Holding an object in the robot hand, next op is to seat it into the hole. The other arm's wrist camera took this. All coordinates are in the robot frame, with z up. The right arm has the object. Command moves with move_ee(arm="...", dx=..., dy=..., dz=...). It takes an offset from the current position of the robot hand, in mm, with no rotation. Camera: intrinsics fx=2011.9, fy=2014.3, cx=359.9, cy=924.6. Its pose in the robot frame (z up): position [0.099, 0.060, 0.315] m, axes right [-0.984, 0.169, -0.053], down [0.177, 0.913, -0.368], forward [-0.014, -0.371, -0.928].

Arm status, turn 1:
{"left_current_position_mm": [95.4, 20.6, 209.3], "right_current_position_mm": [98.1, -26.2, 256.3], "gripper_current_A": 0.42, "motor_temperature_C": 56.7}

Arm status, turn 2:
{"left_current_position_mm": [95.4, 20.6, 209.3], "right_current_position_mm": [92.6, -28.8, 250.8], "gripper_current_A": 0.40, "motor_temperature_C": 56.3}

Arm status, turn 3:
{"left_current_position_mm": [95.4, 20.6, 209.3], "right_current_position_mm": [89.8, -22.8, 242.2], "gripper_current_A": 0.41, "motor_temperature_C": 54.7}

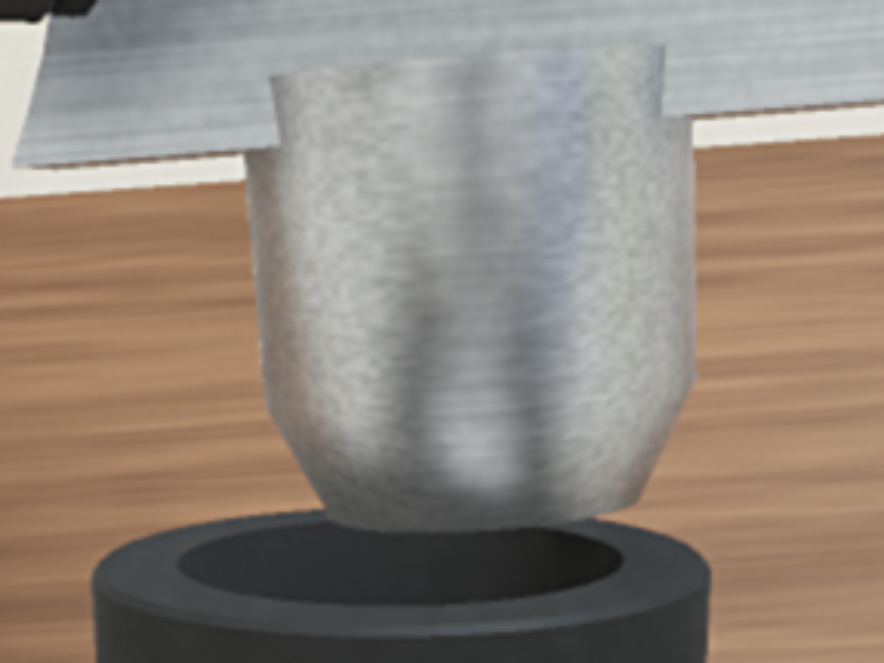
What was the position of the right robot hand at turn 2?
[92.6, -28.8, 250.8]
